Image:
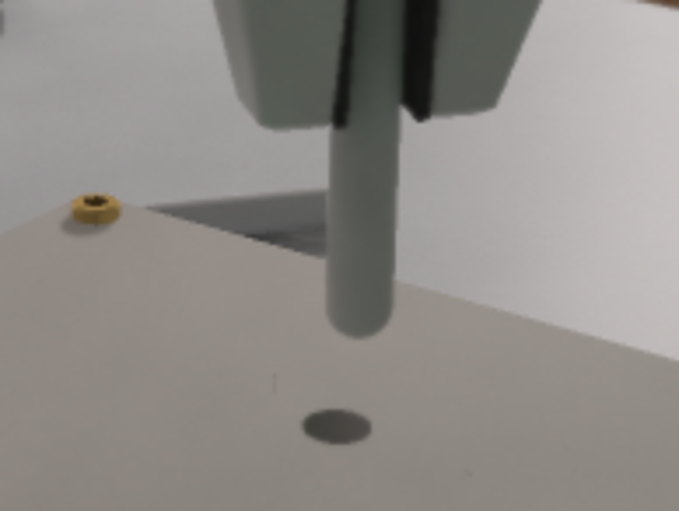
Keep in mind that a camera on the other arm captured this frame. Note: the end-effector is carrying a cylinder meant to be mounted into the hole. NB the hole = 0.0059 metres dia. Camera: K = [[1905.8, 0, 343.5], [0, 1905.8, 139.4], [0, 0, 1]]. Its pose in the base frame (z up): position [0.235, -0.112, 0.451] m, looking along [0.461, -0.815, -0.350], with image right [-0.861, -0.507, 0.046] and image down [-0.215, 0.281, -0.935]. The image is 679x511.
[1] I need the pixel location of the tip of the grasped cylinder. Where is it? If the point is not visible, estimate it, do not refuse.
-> (358, 335)
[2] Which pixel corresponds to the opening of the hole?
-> (336, 426)
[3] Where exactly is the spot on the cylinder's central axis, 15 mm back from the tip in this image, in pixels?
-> (364, 159)
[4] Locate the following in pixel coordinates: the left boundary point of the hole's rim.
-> (301, 424)
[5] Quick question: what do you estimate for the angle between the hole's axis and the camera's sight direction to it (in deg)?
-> 61
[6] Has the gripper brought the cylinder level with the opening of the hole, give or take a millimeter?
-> No
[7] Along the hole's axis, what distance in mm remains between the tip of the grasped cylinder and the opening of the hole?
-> 9 mm
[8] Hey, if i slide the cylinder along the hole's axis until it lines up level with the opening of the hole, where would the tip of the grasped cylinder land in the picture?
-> (352, 434)
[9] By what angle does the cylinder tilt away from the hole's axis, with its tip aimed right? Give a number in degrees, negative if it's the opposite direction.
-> 1
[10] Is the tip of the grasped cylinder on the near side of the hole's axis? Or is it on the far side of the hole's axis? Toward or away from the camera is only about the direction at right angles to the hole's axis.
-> Near side
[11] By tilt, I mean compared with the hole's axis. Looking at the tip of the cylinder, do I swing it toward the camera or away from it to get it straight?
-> Away
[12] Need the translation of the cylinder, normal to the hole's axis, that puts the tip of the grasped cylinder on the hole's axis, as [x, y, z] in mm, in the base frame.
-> [1.8, -0.4, 0.0]
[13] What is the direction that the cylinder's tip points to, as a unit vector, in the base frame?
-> [-0.05, 0.04, -1.00]
